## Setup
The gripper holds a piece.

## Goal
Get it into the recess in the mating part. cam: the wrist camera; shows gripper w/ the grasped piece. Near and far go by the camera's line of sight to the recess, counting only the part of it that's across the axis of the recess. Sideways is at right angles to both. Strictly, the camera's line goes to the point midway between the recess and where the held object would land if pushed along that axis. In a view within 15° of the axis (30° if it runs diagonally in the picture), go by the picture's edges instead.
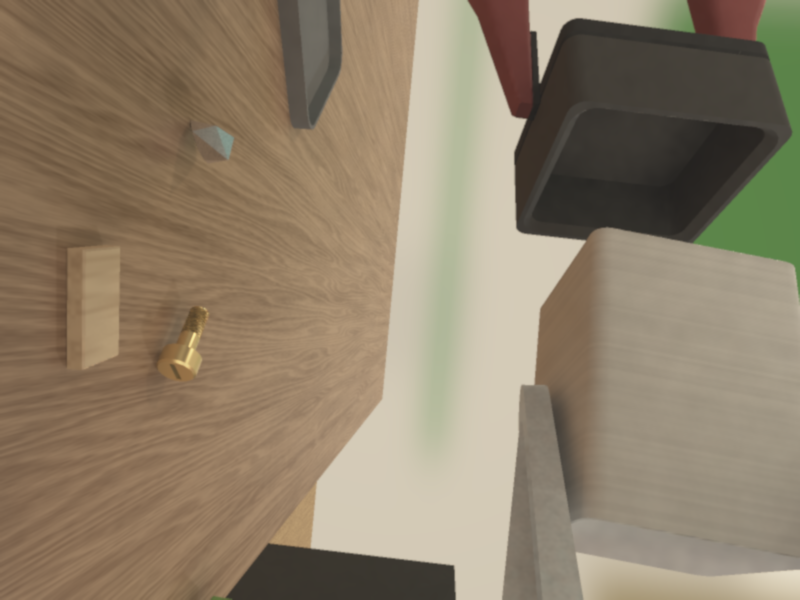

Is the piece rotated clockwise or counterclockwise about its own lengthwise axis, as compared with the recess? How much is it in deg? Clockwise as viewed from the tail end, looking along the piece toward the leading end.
0°

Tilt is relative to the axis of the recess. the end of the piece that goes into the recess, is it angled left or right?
right

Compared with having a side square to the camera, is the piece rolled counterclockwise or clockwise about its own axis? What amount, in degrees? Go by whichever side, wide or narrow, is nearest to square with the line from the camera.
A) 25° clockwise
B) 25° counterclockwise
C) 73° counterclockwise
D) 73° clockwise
A

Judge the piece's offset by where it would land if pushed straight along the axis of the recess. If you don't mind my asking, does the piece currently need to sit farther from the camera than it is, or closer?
closer

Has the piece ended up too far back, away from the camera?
Yes

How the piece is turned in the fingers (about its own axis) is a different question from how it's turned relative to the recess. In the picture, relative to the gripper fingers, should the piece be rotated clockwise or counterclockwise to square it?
It should be rotated counterclockwise.

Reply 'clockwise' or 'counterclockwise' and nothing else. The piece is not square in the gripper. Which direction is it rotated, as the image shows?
clockwise

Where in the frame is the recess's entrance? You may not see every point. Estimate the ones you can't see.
[637, 186]

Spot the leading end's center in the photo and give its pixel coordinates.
[652, 291]

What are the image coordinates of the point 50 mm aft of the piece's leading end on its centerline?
[655, 542]

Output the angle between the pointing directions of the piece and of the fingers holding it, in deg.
31°

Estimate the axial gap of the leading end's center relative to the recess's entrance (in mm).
25.7 mm

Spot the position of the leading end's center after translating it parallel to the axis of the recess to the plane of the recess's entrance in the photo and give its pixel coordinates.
[637, 193]

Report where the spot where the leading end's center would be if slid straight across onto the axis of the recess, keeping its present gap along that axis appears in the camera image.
[652, 285]

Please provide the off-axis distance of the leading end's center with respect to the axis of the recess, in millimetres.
2.5 mm
